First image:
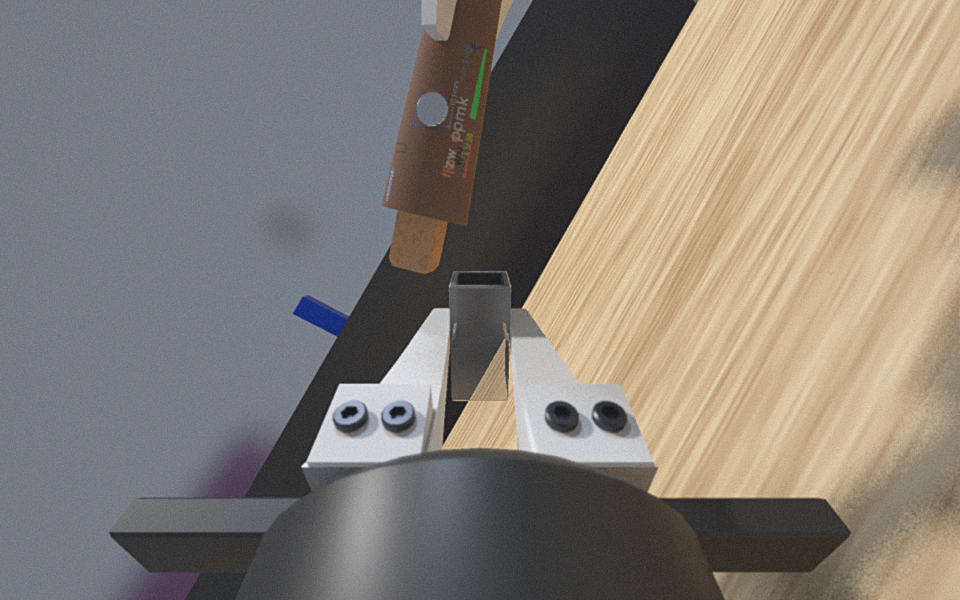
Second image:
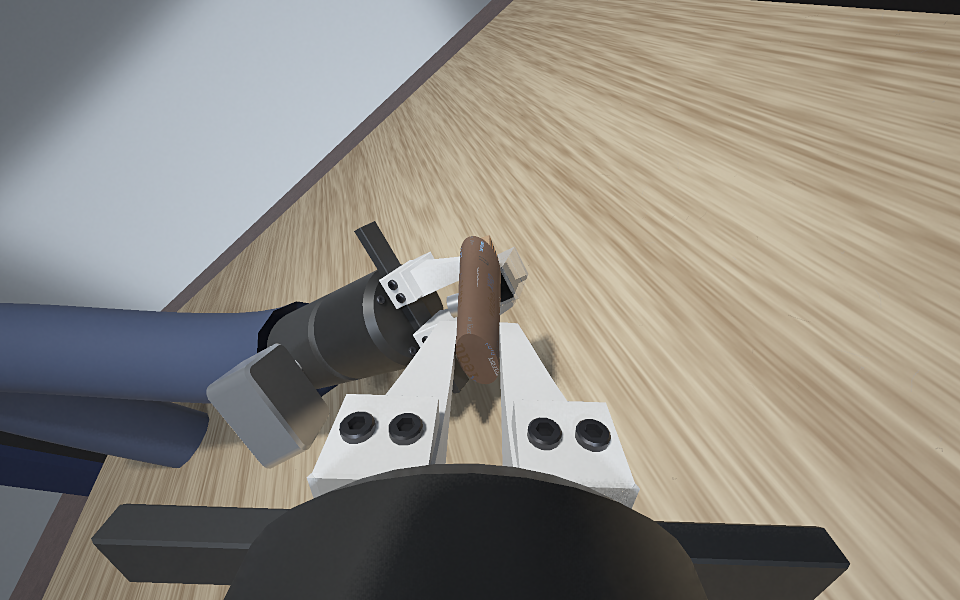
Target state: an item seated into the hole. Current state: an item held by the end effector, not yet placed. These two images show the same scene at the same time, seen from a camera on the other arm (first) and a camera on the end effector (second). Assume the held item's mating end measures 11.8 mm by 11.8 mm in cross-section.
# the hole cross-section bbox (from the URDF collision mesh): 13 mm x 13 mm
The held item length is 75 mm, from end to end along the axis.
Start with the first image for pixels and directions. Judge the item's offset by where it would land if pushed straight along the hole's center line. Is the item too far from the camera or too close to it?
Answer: Too far from the camera, by 6.0 mm.
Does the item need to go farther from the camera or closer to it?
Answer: Closer to the camera, by 6.0 mm.
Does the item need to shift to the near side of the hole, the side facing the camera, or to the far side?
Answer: near
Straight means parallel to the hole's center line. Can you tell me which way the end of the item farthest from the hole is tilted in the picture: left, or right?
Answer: Right
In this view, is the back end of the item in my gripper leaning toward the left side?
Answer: No
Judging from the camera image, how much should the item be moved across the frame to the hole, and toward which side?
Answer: 19.4 mm toward the right
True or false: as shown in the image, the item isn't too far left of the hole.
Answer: False
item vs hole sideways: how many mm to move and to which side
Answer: 19.4 mm, right
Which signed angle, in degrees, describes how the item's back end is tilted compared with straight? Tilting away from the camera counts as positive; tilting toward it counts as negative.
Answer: +6°
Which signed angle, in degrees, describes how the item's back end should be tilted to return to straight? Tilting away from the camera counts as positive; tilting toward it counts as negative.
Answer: -6°
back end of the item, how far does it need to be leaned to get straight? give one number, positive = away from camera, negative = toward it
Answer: -6°
